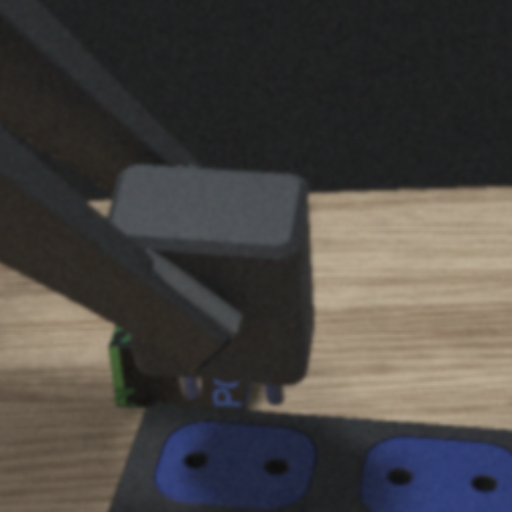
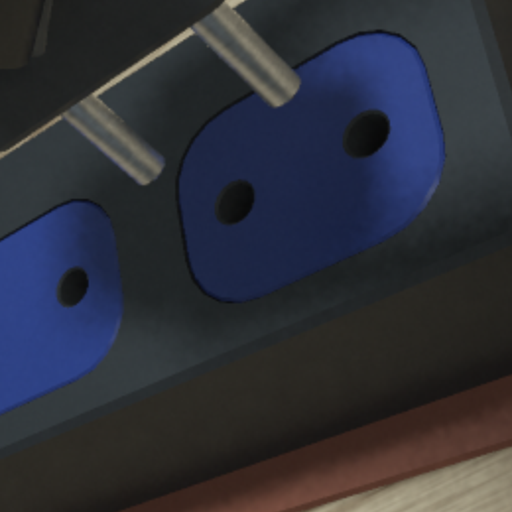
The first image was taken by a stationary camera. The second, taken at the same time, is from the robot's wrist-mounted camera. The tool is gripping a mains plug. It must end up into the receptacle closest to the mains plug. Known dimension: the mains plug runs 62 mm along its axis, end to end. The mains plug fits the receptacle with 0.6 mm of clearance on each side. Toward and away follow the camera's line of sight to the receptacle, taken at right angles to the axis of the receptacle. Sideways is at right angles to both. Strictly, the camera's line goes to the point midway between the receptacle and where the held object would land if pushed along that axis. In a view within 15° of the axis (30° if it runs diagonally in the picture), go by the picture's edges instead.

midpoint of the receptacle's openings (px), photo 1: (236, 463)
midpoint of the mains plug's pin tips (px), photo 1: (233, 395)
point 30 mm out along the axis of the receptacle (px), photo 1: (229, 357)
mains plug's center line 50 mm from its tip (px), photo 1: (212, 247)
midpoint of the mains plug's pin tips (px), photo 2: (216, 134)
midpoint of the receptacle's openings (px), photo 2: (297, 169)
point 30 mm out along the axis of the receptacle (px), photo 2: (148, 76)
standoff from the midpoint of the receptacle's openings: 18 mm
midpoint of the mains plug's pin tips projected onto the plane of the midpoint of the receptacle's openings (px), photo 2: (301, 186)
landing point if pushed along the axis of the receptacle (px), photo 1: (237, 456)

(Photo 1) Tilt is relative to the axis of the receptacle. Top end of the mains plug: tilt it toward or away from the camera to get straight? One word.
away

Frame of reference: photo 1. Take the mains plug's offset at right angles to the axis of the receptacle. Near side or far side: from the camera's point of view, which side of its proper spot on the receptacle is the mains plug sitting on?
Far side

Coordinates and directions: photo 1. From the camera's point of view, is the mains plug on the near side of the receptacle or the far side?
The far side.

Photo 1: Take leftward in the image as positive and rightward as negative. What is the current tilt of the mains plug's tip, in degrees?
-3°

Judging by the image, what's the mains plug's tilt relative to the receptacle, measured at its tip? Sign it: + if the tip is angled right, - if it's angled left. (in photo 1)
3°

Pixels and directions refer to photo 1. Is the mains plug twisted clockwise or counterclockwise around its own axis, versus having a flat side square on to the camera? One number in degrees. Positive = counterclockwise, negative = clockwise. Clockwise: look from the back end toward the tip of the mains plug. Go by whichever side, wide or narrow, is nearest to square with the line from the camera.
-16

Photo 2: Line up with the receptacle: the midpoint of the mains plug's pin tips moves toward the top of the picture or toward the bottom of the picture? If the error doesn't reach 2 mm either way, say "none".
none

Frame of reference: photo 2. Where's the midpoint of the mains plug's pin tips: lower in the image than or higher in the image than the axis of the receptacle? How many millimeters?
lower, 1 mm
